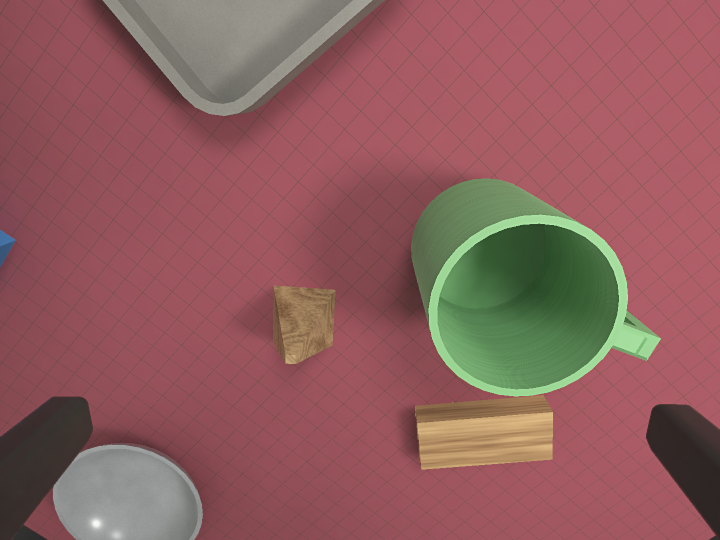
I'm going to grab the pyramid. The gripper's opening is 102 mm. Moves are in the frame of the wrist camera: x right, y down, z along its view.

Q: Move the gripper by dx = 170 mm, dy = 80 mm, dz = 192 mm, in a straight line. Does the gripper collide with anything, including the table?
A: No.

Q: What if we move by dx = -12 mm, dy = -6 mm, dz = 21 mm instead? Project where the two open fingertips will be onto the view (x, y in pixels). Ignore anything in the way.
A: [89, 361] and [541, 366]

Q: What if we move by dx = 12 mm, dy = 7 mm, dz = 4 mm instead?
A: [164, 444] and [700, 452]
